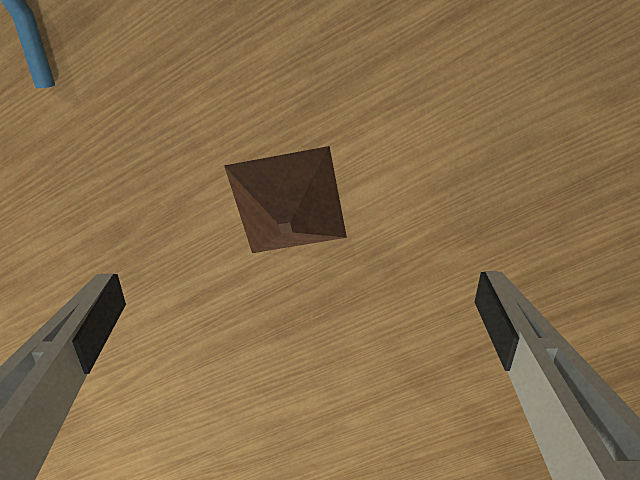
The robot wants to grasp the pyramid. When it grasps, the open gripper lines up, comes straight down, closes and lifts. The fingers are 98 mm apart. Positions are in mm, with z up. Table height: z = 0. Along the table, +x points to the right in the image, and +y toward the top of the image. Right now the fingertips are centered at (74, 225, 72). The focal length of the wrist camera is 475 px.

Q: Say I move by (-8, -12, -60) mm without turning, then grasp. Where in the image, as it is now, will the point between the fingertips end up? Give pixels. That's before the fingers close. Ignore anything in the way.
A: (284, 219)

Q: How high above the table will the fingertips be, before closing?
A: 12 mm

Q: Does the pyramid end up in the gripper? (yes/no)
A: no

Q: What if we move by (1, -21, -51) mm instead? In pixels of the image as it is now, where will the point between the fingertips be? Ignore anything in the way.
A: (308, 251)

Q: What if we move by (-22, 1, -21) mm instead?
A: (231, 243)

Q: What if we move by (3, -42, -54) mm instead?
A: (313, 288)

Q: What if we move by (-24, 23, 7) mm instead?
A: (196, 226)

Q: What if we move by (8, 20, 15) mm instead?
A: (331, 257)

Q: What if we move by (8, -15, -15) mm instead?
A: (327, 297)

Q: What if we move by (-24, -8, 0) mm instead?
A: (215, 310)

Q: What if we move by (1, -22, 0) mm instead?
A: (305, 347)
